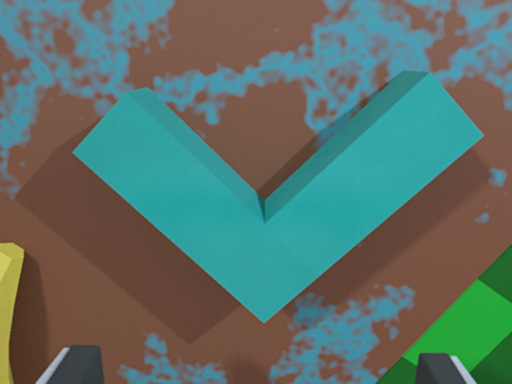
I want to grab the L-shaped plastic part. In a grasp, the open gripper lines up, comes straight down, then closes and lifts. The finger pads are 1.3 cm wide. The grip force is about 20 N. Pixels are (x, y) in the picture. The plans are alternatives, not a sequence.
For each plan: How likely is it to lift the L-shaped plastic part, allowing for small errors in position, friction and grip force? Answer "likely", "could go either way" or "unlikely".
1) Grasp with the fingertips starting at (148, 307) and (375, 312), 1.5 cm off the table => unlikely
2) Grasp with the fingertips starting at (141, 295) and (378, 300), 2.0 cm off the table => unlikely
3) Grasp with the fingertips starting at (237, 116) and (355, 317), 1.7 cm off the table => likely
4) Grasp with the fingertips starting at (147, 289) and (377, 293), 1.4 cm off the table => unlikely
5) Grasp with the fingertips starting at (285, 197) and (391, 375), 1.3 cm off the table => unlikely
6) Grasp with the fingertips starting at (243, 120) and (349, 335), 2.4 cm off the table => could go either way
